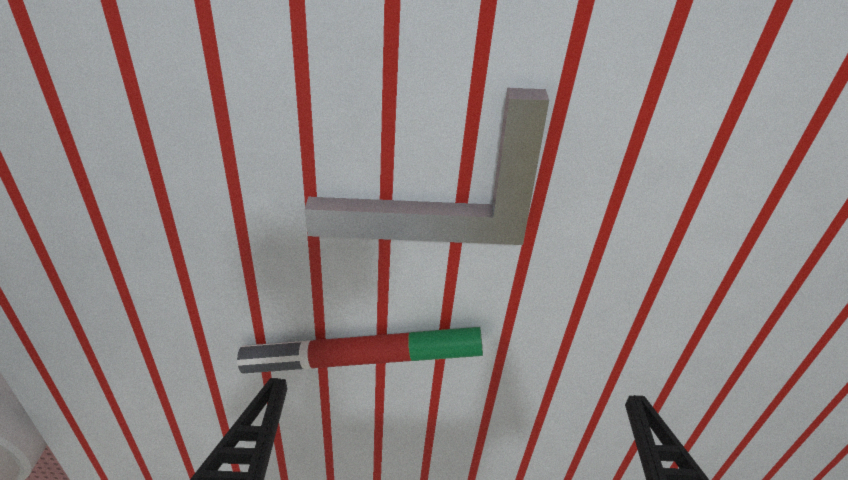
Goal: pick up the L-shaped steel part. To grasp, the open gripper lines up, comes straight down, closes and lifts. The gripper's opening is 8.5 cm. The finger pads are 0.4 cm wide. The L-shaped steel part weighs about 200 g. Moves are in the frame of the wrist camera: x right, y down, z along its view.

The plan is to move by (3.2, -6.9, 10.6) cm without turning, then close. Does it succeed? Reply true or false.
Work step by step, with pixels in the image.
Open fingertips: (419, 164) and (614, 173)
Their height above the table: 0.6 cm
Way in: clear.
The fingers overlap it by 0.4 cm from their tips.
Width at the pads: 1.5 cm
Once gripped, the pads press on it head-on.
Weight: about 200 g
Center of mass: (450, 199), 3.3 cm horizontally from the middle of where it's gripped
The pads can hold that.
Answer: true

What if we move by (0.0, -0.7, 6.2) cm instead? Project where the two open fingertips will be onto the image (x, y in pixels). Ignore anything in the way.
(328, 320) and (564, 331)

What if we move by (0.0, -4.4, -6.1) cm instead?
(185, 183) and (776, 212)

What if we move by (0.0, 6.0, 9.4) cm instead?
(341, 469) and (545, 479)
